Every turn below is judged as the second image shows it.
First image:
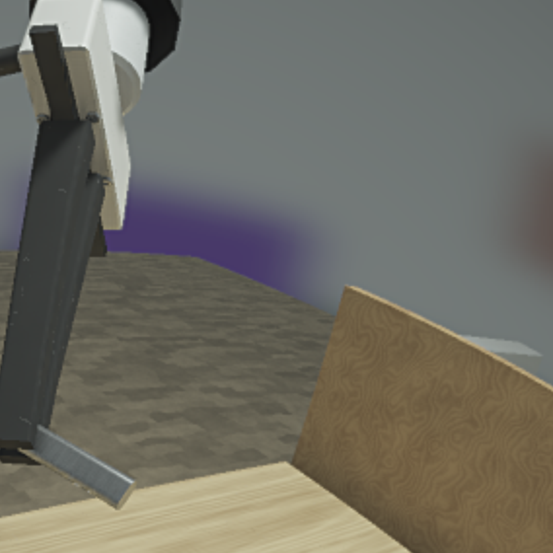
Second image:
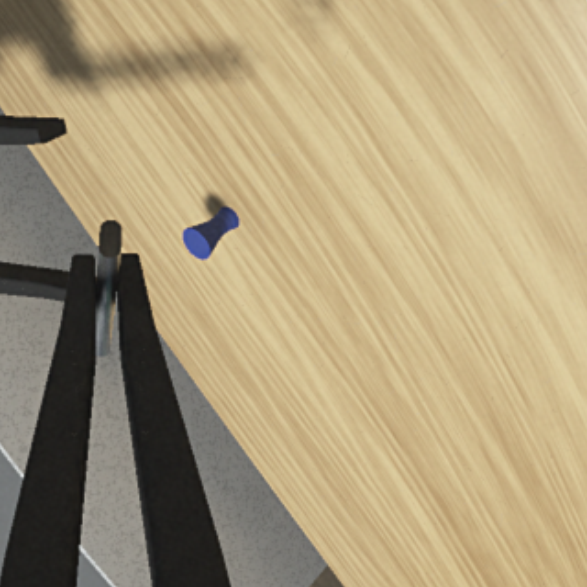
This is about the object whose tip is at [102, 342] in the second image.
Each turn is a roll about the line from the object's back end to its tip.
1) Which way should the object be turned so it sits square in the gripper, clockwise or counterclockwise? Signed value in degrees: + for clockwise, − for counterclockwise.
-4.1
